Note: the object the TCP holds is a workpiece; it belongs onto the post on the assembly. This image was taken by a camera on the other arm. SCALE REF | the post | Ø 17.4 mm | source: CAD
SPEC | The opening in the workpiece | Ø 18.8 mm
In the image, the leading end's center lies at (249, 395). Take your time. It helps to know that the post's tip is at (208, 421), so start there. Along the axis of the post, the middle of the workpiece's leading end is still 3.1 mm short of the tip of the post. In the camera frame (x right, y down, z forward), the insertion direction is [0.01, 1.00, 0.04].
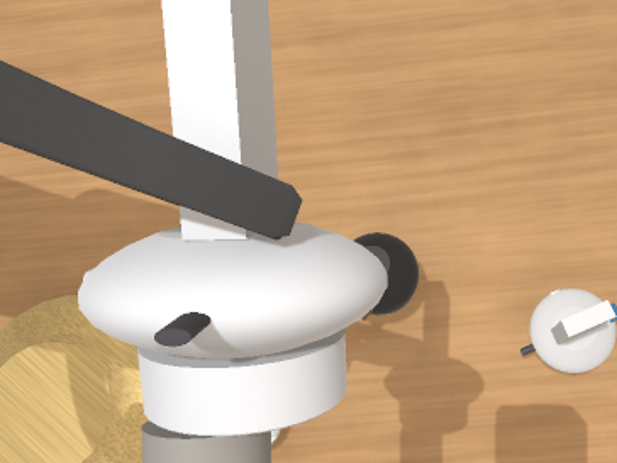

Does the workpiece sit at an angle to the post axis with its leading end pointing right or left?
Right

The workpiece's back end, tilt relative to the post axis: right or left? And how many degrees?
Left, 3°

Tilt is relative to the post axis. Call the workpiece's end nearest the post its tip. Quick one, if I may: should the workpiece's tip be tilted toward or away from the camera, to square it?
Toward

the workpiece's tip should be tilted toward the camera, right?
yes
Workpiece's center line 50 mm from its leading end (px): (223, 34)
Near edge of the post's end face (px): (206, 438)
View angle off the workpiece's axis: 70°
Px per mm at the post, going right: 7.4
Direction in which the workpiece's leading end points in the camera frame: [0.02, 0.98, 0.19]
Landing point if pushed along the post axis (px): (249, 415)
